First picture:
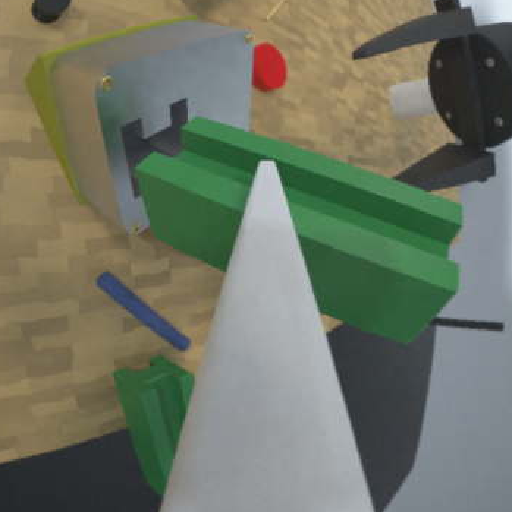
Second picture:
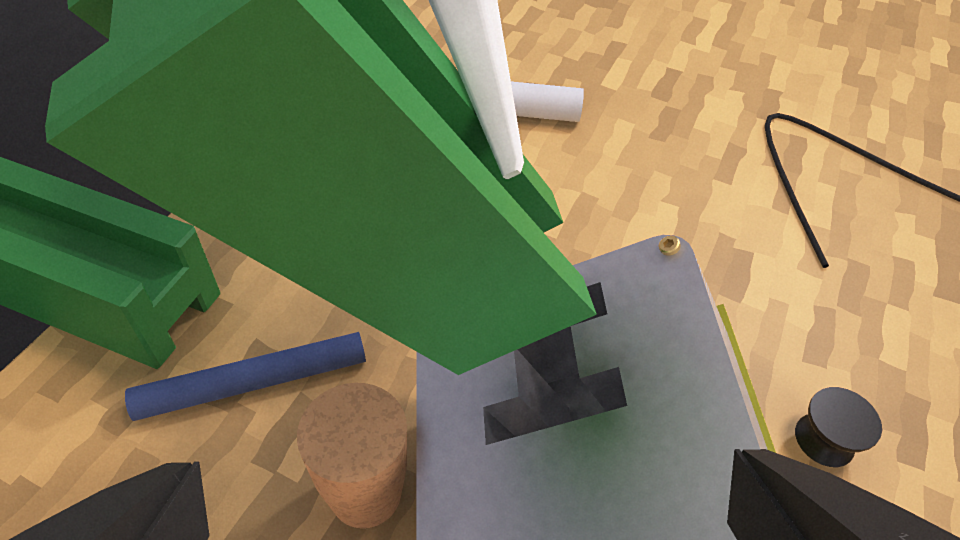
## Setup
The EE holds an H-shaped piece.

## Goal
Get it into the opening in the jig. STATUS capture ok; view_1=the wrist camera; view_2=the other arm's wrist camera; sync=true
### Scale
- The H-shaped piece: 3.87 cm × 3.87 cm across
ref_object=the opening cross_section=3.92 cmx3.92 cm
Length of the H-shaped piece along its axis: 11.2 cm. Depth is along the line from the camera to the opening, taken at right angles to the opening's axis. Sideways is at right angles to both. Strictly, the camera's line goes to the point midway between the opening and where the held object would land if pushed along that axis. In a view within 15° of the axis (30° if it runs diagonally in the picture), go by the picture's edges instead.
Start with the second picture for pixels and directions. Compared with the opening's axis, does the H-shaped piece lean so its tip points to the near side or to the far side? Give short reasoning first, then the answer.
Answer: If it were straight, the H-shaped piece would be seen about 43° from end-on
It's seen about 35° from end-on
Its tail end leans 43 - 35 = 8° to the near side, so its tip points to the far side
Answer: far side

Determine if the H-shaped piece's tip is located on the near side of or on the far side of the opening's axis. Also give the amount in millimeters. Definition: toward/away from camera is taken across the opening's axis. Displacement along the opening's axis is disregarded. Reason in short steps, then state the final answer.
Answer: The second picture: tip at (508, 282), opening at (545, 360)
The first picture: tip at (171, 176), opening at (159, 148)
Let g be the gap along the axis, d the offset away from the second picture's camera, and s the offset to the right in the second picture
s ≈ 5.7 mm
In the second picture it looks 21.6 mm out along the axis: 0.59 g + 0.81 d - 0.02 s = 21.6
In the first picture it looks 9.7 mm out along the axis: 0.73 g - 0.23 d - 0.65 s = 9.7
Solving: g = 21.8 mm, d = 10.9 mm
Answer: 10.9 mm to the far side

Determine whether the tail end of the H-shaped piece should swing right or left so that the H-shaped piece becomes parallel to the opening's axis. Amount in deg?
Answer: 6 deg right

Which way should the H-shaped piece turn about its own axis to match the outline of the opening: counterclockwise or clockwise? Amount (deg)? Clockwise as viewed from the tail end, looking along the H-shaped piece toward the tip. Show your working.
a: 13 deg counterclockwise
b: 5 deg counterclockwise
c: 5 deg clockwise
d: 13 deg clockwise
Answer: Across its tip, its midline runs from (449, 310) to (570, 253)
Matched to the opening, that would run from (449, 305) to (572, 258)
So it's rolled about 5° counterclockwise
Answer: c

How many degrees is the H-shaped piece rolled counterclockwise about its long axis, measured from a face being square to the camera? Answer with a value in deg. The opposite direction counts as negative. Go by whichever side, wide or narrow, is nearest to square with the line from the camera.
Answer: -27
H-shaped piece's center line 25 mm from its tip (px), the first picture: (222, 196)
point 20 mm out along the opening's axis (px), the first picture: (188, 162)
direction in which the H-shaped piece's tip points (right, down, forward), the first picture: [-0.90, -0.33, 0.28]
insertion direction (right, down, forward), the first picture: [-0.82, -0.39, 0.42]
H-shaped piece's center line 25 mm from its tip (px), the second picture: (462, 242)
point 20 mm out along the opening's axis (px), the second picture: (514, 325)
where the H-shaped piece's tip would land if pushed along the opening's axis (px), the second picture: (541, 323)
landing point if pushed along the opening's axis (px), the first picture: (139, 158)
